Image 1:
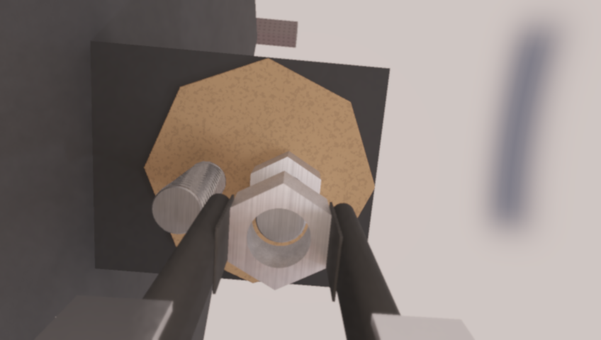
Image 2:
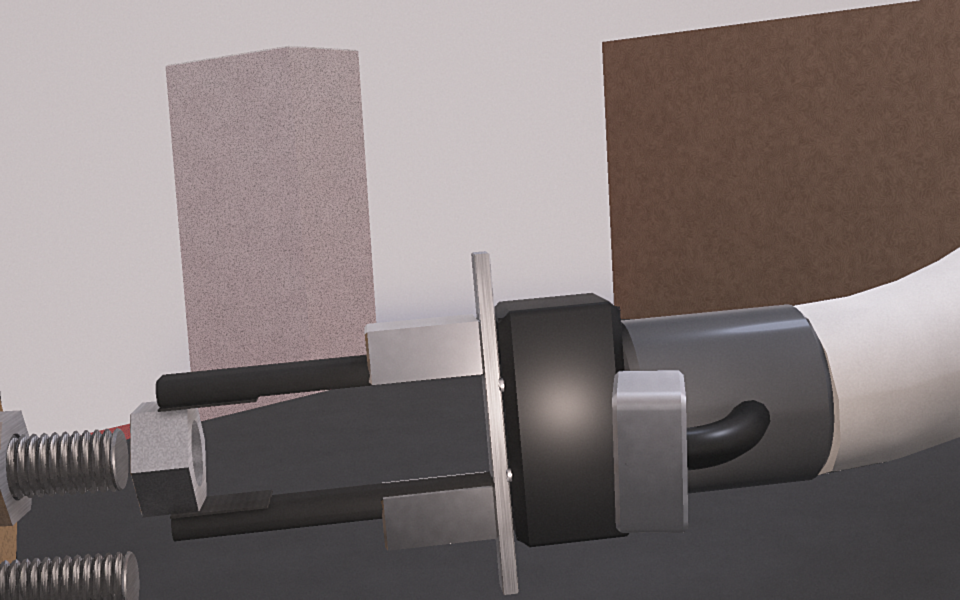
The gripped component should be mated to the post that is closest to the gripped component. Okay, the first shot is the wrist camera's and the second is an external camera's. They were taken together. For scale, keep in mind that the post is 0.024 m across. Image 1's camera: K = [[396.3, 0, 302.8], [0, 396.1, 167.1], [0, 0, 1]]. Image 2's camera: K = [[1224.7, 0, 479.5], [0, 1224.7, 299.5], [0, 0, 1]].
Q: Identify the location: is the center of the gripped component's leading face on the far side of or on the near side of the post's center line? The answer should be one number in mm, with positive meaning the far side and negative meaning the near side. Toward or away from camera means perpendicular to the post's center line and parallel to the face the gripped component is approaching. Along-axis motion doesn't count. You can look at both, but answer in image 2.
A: -2.7

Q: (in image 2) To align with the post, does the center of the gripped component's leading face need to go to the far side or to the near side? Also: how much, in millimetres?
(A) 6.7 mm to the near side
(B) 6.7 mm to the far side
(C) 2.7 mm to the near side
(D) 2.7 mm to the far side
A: D

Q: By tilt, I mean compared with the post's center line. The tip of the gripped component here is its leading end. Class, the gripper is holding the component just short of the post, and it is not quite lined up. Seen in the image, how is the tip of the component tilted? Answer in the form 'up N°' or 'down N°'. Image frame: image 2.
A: down 2°

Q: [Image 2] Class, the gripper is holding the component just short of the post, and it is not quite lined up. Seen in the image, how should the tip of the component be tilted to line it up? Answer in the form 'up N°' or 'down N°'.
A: up 2°

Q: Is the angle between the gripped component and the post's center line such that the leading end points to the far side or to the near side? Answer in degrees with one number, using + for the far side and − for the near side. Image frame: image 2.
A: -1

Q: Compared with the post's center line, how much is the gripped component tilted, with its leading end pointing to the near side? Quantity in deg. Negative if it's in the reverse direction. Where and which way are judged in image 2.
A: 1
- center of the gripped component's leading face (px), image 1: (280, 219)
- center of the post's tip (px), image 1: (280, 219)
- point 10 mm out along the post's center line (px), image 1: (279, 227)
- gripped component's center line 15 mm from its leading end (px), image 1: (279, 233)
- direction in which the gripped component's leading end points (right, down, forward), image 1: [-0.03, -0.23, 0.97]
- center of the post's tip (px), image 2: (121, 459)
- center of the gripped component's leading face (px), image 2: (141, 459)
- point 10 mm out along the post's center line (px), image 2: (148, 457)
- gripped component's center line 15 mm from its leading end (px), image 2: (182, 454)
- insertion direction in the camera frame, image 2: [-1.00, 0.06, -0.06]
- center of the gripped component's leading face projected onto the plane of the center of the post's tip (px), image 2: (120, 460)
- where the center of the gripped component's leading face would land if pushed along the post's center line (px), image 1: (281, 213)
